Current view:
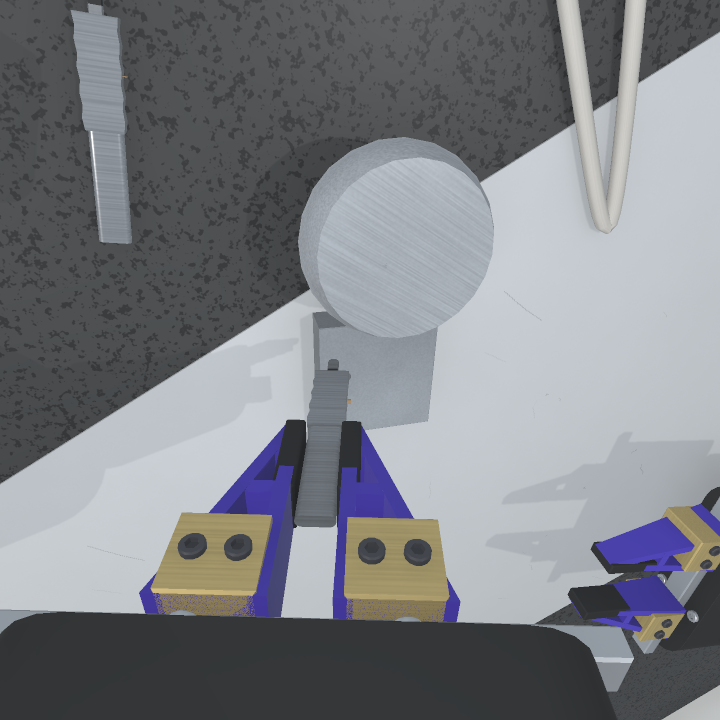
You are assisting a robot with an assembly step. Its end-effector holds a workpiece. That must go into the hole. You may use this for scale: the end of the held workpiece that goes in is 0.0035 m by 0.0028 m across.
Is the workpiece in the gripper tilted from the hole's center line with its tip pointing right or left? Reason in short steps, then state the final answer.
Tip at [333, 360]
50 mm back along its center line: [321, 465]
If it were straight, that would be at [374, 461]
The difference has a component of 50.5 px left
At about 4.13 px/mm, that's 50.5 / 4.13 = 12.2 mm
Its tail end leans asin(12.2 / 50) = 14° that way, so its tip points right
Final answer: Right
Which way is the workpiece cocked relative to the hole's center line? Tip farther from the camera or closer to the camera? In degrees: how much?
5° farther
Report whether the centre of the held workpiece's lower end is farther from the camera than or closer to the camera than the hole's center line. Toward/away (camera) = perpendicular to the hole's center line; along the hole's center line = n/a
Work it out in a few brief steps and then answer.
Tip at [333, 360], hole at [345, 376]
Gap along the axis ≈ 11.6 mm
Pushed straight in, it lands at [327, 344]
Its miss has a component of 37.4 px closer to the camera
Scale that way ≈ 2.4 px/mm
Offset = 37.4 / 2.4 = 15.6 mm
Final answer: Closer
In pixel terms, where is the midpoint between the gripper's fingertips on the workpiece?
[324, 440]
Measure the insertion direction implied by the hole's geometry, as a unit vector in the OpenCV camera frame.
[-0.24, -0.49, 0.84]
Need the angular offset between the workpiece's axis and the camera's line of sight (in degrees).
31
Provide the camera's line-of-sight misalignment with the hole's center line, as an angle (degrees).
34
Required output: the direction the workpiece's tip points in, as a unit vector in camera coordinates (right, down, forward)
[0.02, -0.51, 0.86]
